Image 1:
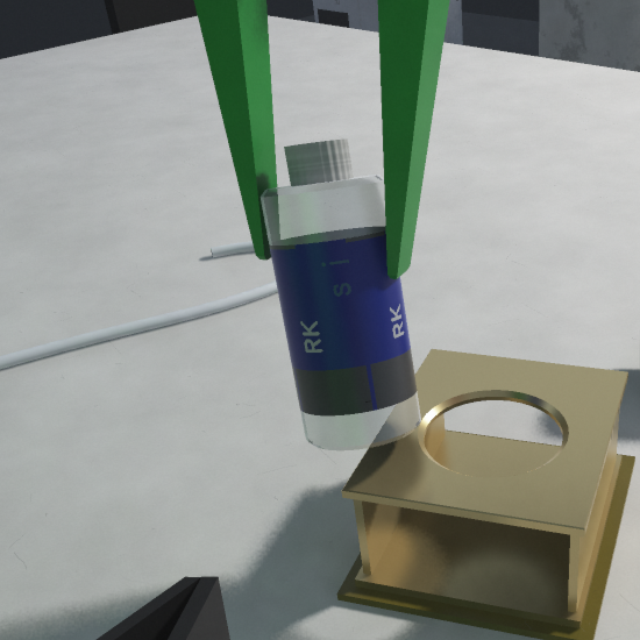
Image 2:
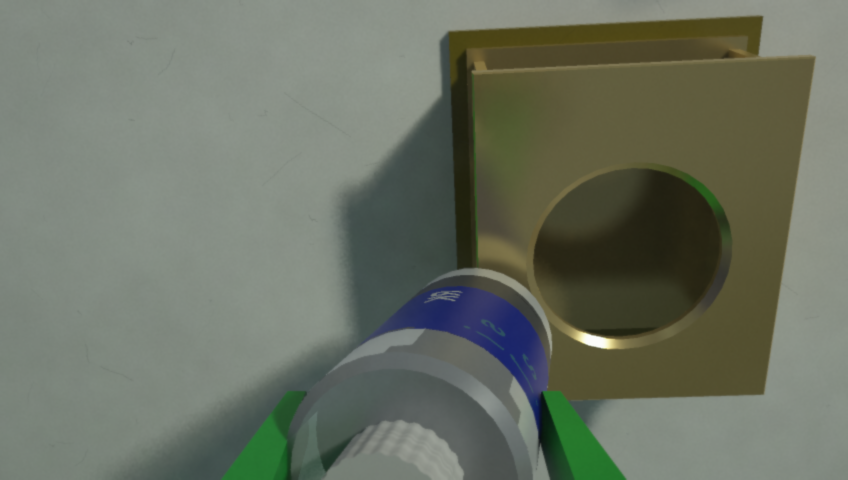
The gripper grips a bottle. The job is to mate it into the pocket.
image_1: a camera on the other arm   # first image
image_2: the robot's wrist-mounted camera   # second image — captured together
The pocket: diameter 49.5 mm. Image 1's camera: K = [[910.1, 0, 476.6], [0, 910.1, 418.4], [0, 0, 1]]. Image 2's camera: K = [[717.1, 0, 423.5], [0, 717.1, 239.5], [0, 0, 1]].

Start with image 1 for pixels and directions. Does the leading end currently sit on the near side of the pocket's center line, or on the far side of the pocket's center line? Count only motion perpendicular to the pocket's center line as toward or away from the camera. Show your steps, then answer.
Image 1: leading end at (364, 432), pocket at (493, 430)
Image 2: leading end at (476, 340), pocket at (628, 260)
Let g be the gap along the axis, d the offset away from image 1's camera, and s the offset to the right in image 1
s ≈ -44.7 mm
In image 1 it looks 0.4 mm out along the axis: 0.82 g + 0.58 d + 0.05 s = 0.4
In image 2 it looks -0.6 mm out along the axis: 0.47 g - 0.87 d + 0.14 s = -0.6
Solving: g = 5.7 mm, d = -3.4 mm
Answer: Near side
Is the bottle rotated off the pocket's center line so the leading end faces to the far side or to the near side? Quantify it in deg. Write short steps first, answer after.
If it were straight, the bottle would be seen about 55° from end-on
It's seen about 73° from end-on
Its back end leans 73 - 55 = 18° to the far side, so its leading end points to the near side
Answer: 18 degrees to the near side
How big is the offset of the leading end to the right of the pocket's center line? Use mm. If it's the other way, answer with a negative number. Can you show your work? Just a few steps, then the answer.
Leading end at (364, 432), pocket at (493, 430)
Gap along the axis ≈ 5.8 mm
Pushed straight in, it lands at (366, 446)
Its miss has a component of 127.5 px left
Scale that way ≈ 2.85 px/mm
Offset = 127.5 / 2.85 = 44.7 mm
Answer: -44.7
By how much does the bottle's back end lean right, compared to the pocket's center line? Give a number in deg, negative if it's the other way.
-4
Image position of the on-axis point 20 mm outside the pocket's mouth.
(491, 383)
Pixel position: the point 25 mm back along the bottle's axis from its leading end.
(352, 362)
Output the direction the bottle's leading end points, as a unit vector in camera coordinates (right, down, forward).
[0.12, 0.95, 0.29]
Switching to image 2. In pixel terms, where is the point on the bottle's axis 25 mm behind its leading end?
(461, 368)
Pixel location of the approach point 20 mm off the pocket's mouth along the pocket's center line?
(648, 294)
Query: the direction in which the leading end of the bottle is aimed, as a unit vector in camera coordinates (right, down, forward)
[0.21, -0.12, 0.97]
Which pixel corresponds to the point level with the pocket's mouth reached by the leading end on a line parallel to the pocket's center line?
(475, 330)
